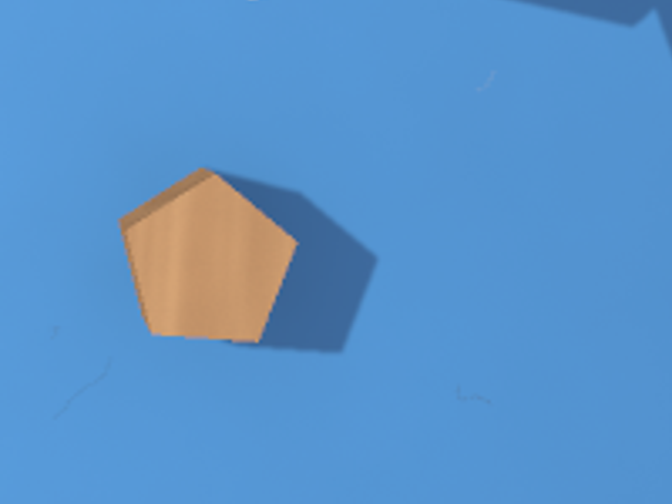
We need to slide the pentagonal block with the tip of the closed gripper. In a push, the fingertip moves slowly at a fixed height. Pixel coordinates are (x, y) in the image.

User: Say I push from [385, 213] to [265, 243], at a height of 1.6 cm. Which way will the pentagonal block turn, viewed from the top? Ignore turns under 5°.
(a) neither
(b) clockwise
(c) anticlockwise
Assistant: a
